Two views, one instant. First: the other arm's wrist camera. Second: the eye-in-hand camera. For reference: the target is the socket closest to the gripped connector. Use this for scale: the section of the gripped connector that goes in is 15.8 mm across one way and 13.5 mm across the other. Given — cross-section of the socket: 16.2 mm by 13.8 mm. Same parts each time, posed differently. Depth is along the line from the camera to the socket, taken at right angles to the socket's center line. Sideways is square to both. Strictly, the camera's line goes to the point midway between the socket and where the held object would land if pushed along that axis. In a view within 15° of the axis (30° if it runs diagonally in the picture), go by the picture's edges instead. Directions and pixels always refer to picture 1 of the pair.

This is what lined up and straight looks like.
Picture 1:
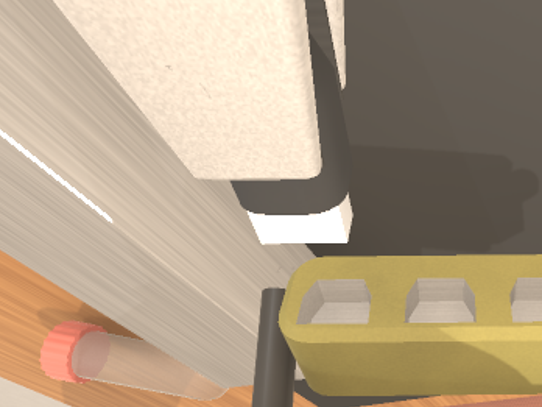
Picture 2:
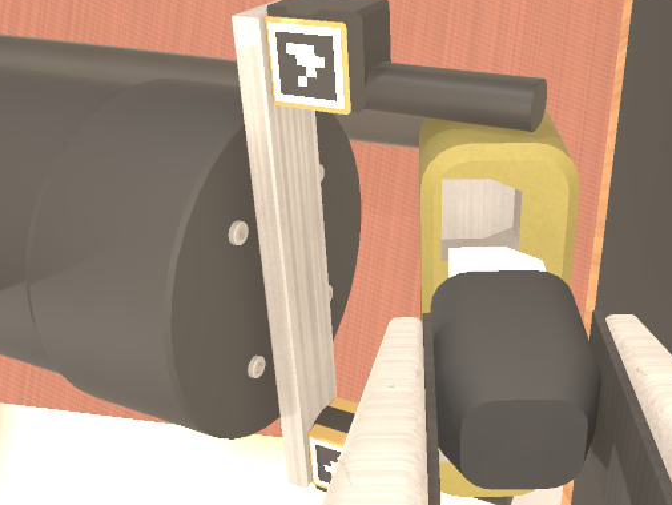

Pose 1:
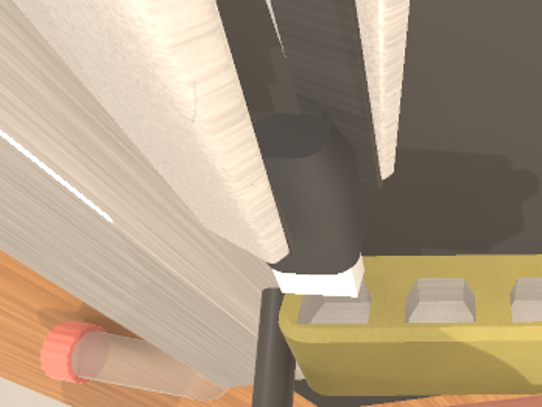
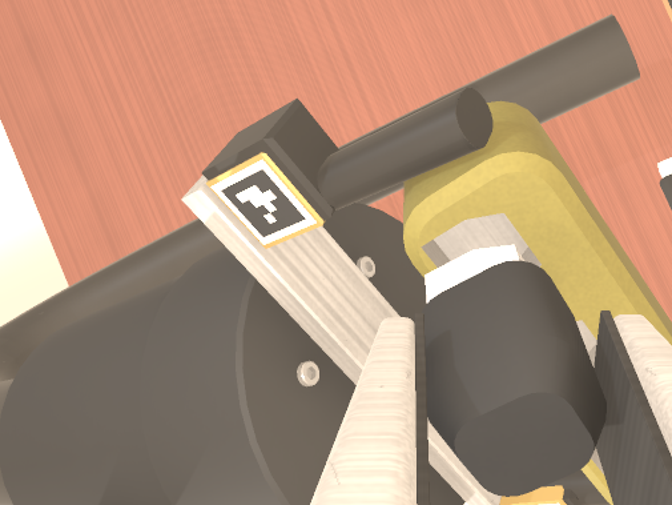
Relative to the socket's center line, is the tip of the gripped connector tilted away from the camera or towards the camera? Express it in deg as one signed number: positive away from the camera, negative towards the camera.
0
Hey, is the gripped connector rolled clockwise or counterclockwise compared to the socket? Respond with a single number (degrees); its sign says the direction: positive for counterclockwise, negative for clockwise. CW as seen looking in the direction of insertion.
-4
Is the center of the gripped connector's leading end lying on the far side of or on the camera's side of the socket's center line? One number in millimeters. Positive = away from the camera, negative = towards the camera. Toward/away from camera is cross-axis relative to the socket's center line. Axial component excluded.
0.0
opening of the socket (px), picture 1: [336, 300]
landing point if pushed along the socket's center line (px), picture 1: [336, 300]
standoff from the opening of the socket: 8.9 mm

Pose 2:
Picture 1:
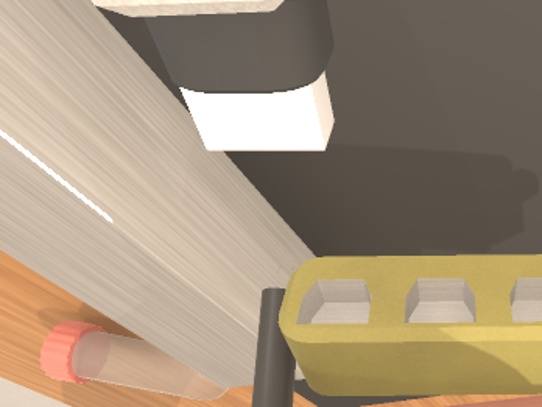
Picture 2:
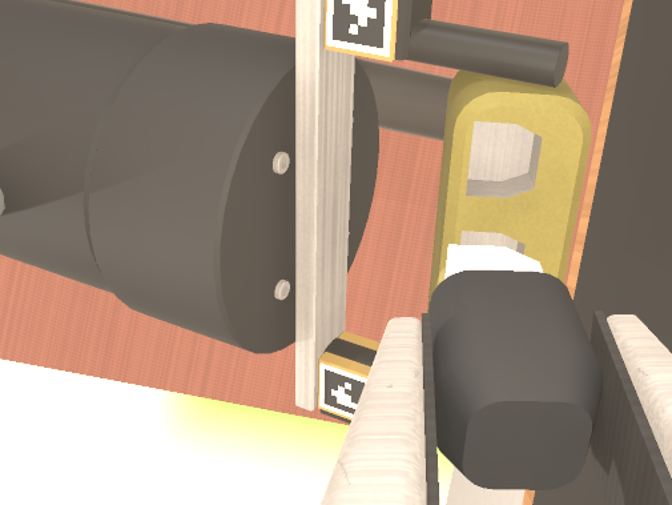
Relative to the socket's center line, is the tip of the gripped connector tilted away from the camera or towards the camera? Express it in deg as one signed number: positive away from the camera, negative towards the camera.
-2
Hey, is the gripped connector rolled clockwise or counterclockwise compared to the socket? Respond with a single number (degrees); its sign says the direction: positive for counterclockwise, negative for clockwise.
0
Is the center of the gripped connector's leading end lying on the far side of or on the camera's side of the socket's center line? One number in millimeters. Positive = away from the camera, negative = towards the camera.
-7.5
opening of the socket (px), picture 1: [336, 300]
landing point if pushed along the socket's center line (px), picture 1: [341, 324]
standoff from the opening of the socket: 45.0 mm

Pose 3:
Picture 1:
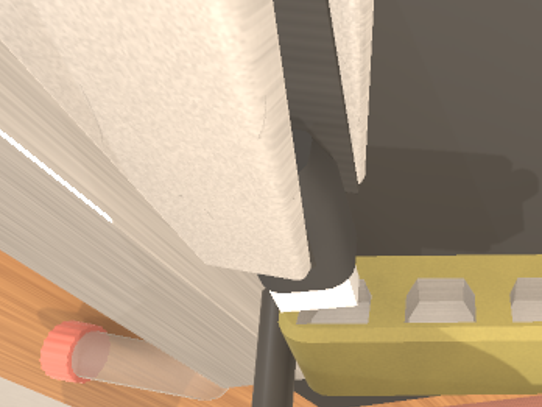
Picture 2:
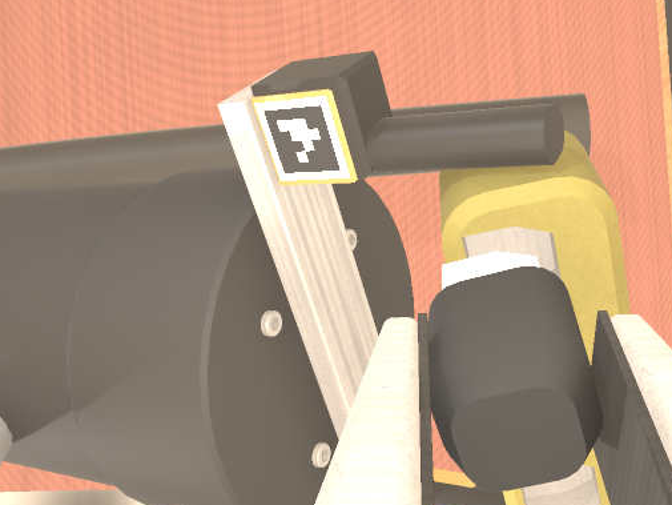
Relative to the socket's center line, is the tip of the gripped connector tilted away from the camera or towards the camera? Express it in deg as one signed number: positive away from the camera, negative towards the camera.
0
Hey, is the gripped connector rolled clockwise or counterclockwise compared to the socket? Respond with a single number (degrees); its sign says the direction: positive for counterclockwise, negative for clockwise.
+4
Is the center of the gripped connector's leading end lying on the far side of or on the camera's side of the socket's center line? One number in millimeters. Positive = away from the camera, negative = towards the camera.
-2.4
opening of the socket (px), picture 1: [336, 300]
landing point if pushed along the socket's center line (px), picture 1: [330, 310]
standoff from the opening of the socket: 7.9 mm

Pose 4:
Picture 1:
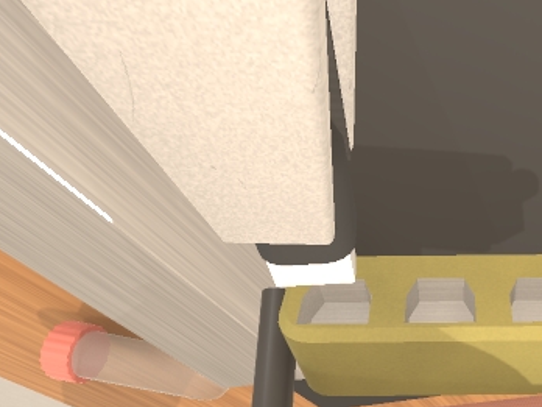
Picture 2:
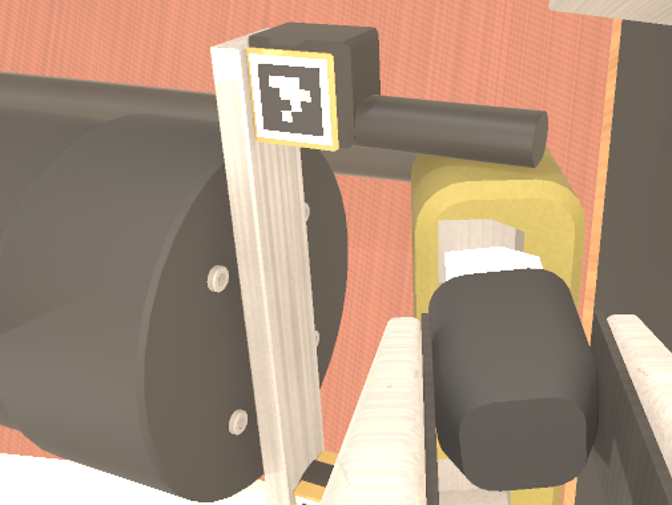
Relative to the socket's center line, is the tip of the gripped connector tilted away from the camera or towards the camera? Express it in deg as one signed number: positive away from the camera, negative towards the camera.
+2
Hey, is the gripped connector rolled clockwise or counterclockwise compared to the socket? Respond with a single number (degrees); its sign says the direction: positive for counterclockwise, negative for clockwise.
+6
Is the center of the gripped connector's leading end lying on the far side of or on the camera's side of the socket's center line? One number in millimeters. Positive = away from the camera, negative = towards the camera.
+1.2
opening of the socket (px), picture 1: [336, 300]
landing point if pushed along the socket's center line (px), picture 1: [330, 298]
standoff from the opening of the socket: 11.5 mm

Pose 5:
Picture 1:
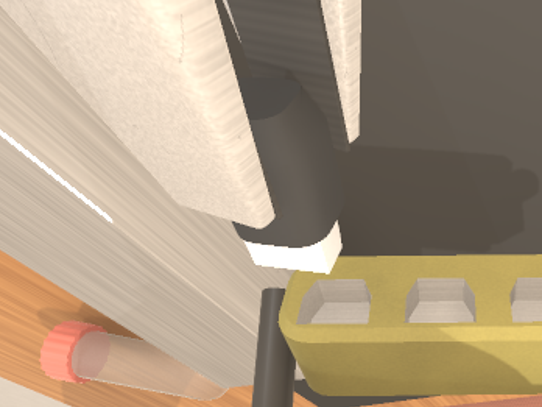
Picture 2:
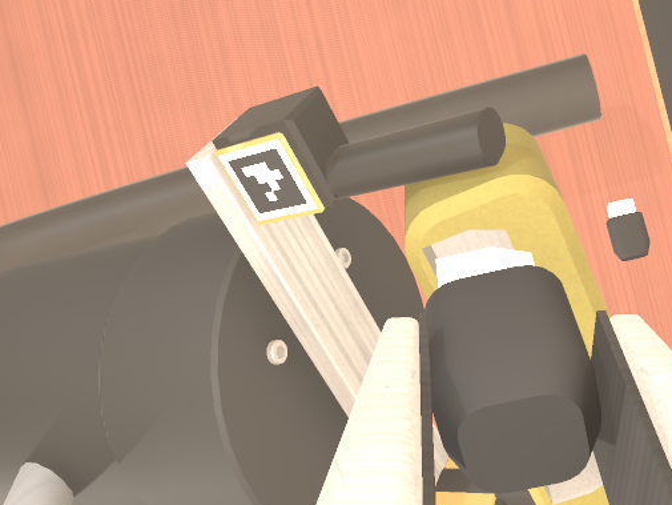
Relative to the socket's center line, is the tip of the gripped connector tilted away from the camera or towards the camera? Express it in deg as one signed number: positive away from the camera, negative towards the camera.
0
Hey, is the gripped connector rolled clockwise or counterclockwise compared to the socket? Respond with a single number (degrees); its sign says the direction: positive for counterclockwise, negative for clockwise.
-10
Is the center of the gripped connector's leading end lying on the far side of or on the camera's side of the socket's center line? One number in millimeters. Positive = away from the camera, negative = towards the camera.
+3.8
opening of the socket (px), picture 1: [336, 300]
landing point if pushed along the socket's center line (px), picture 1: [320, 293]
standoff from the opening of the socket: 13.9 mm
